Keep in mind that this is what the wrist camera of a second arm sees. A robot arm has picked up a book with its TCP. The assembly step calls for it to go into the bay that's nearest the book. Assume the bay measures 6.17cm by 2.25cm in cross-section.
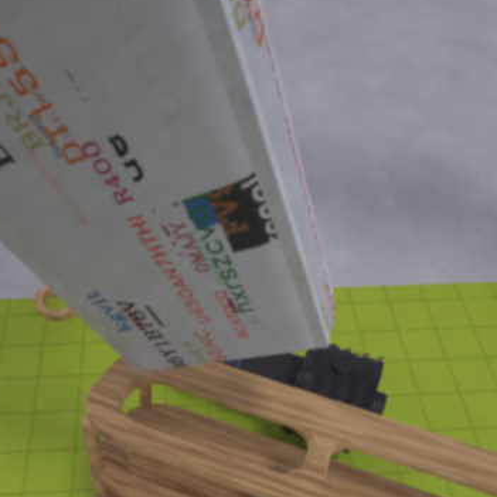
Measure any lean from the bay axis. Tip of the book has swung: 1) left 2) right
2
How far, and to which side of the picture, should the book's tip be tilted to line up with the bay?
29° to the left
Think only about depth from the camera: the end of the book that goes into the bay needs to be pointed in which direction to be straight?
Toward the camera
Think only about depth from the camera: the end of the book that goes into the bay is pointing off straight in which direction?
Away from the camera
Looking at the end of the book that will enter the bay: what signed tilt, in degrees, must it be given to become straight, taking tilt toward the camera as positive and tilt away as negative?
22°
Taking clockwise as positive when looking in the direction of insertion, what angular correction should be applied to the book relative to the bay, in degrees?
8°
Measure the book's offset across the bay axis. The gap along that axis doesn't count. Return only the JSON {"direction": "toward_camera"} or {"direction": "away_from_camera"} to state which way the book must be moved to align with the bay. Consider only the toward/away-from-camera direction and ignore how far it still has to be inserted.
{"direction": "toward_camera"}
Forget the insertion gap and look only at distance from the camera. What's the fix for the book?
Move it toward the camera.
